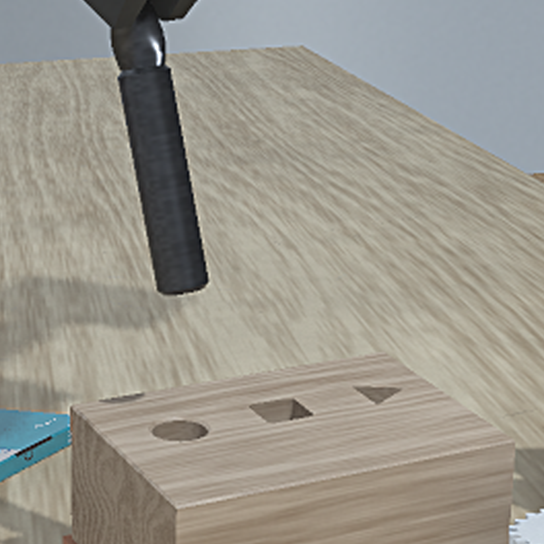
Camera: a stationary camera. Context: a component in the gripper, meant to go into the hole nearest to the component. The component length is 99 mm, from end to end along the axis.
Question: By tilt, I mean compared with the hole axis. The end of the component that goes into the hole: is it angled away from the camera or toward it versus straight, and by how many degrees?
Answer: Toward the camera, 13°

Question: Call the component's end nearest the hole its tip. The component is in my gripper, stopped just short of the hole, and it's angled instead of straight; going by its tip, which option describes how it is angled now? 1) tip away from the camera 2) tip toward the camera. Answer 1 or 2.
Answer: 2

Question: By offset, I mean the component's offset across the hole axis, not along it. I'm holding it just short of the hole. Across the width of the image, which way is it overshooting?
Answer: To the right.

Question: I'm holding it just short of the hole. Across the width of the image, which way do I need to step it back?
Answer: To the left.

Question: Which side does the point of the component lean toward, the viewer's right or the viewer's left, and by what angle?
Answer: The viewer's right, 11°

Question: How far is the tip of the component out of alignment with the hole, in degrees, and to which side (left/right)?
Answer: 11 degrees, right

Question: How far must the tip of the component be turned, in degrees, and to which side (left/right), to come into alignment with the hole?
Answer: 11 degrees, left
